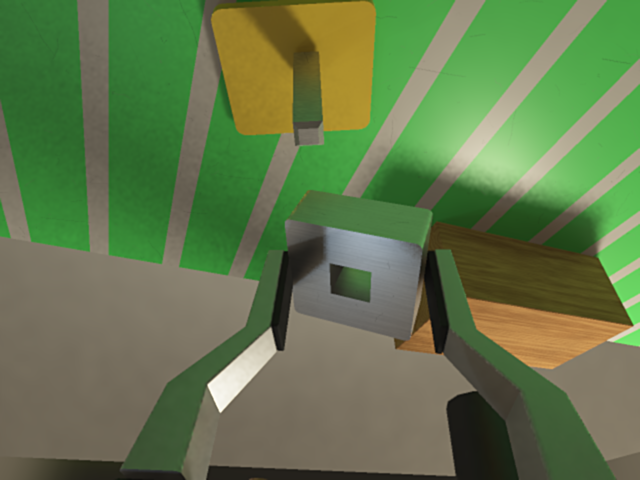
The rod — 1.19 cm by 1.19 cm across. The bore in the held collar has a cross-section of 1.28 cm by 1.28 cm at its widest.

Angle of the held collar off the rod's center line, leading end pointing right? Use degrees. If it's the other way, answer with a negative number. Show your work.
Leading end at [365, 249]
10 mm back along its center line: [356, 268]
If it were straight, that would be at [368, 274]
The difference has a component of 11.6 px left
At about 3.21 px/mm, that's 11.6 / 3.21 = 3.6 mm
Its back end leans asin(3.6 / 10) = 21° that way, so its leading end points right
Answer: +21

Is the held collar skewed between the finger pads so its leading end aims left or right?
Right

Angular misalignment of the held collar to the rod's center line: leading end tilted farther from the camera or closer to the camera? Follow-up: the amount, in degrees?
Farther, 14°

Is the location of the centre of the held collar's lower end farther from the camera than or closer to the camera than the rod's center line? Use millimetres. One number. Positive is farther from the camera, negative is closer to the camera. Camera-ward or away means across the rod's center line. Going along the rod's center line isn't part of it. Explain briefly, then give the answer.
Leading end at [365, 249], rod at [308, 136]
Gap along the axis ≈ 53.2 mm
Pushed straight on, it lands at [352, 143]
Its miss has a component of 10.5 px farther from the camera
Scale that way ≈ 2.0 px/mm
Offset = 10.5 / 2.0 = 5.2 mm
Answer: +5.2

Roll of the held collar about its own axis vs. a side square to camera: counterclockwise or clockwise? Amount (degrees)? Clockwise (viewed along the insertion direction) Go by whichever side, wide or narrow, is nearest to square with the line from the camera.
Counterclockwise, 17°

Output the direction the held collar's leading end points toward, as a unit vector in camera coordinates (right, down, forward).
[0.35, -0.60, 0.72]

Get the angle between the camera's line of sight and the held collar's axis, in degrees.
42°

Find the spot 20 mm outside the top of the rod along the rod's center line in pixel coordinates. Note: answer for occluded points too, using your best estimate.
[309, 171]

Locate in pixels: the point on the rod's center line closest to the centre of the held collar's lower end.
[311, 243]
